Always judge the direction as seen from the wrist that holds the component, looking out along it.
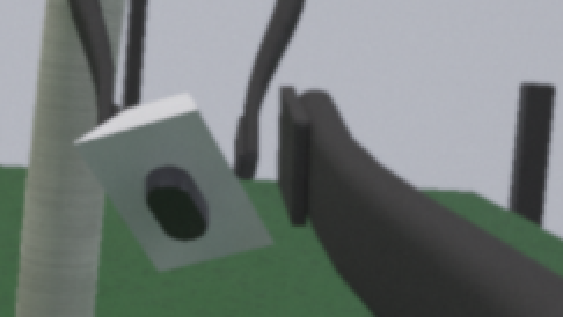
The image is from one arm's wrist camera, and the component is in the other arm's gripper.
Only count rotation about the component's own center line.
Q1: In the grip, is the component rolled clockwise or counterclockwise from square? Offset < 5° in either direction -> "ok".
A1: Clockwise
